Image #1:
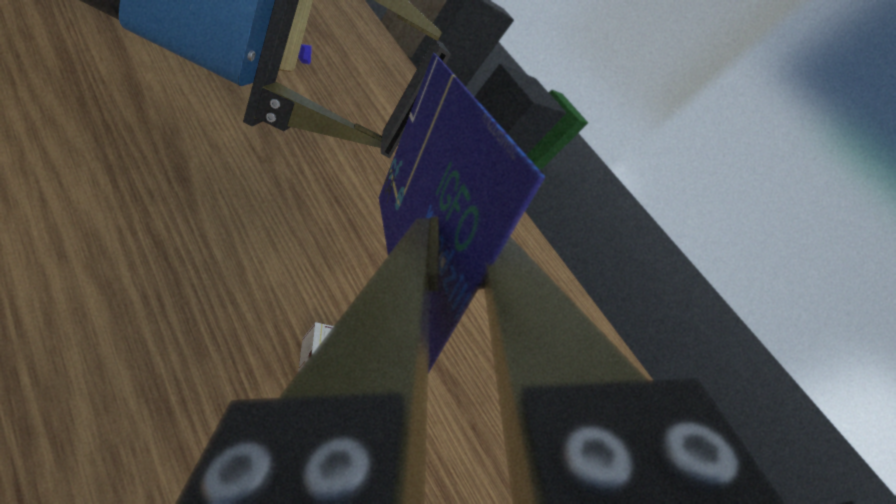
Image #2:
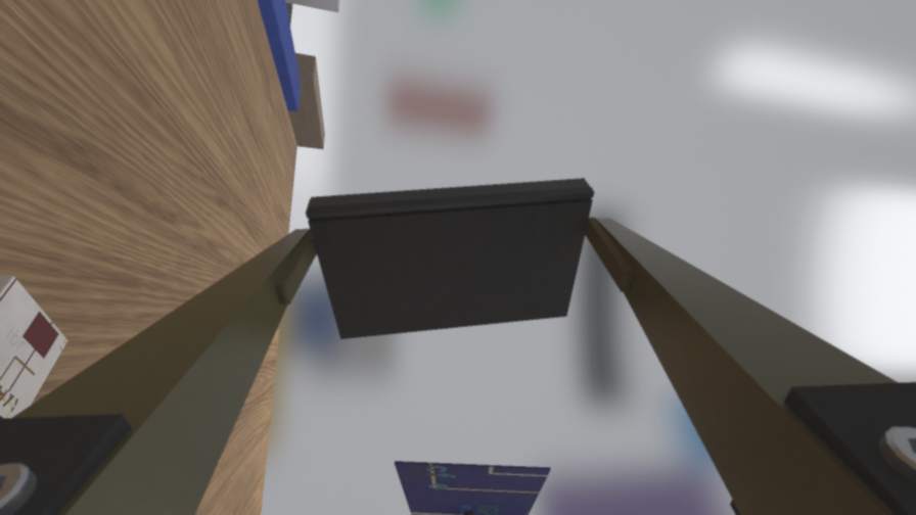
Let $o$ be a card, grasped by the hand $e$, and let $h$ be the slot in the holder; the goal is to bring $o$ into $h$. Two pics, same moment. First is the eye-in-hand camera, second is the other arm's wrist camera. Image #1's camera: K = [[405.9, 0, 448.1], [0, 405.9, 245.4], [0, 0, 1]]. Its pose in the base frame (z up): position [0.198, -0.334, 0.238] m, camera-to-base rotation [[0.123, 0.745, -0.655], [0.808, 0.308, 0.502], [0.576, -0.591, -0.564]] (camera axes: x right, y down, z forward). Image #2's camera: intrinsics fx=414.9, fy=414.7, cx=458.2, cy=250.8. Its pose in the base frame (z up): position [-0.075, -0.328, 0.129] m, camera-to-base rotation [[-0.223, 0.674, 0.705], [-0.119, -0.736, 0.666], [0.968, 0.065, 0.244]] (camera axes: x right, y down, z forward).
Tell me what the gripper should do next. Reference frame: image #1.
Tilt the card's back end 6° to the left and 4° toward the top of the picture, pivoting on its tip. Turn it 9° clockwise, as seen from its back end. Move the card 4.8 mm to the right and 7.8 mm toward the bottom of the picture. Then guide it straight in.
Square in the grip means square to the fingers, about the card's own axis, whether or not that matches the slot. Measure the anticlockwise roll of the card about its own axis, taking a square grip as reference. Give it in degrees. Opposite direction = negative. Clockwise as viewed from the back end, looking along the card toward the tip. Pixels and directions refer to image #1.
-27
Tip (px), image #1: (404, 131)
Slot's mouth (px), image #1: (413, 106)
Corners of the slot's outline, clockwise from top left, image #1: (441, 52), (446, 55), (388, 154), (384, 152)
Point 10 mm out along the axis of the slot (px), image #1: (414, 111)
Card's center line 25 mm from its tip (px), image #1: (415, 162)
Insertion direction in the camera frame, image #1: [-0.10, -0.54, 0.83]
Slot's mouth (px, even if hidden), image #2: (455, 319)
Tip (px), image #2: (472, 465)
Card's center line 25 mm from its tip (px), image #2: (470, 486)
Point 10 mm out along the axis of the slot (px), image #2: (456, 344)
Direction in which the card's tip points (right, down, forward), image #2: [0.00, -0.70, -0.71]
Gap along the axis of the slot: 65.1 mm
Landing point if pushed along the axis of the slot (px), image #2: (475, 342)
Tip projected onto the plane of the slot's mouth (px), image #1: (402, 90)
